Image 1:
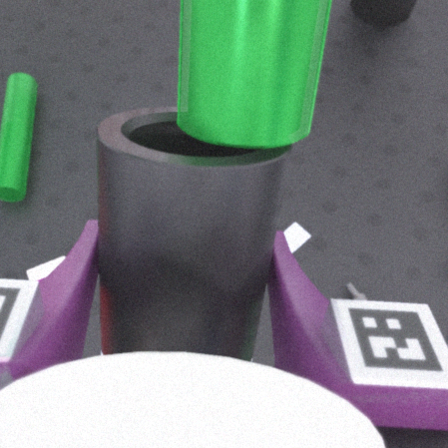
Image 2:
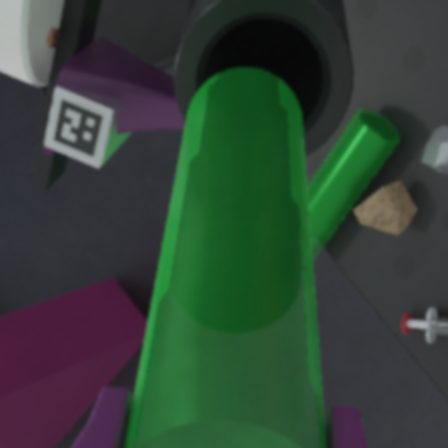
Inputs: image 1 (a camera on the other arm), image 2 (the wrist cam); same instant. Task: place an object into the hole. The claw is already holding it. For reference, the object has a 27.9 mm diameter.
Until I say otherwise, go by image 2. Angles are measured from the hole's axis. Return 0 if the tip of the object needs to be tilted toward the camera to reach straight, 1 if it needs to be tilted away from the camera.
0
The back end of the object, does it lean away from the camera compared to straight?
No
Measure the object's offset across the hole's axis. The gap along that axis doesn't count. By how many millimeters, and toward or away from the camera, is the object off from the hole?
9.5 mm away from the camera.
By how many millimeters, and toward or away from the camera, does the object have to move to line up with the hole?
9.5 mm toward the camera.
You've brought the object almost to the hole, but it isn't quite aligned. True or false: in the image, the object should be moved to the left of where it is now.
False
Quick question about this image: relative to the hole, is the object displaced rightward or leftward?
It's displaced leftward.
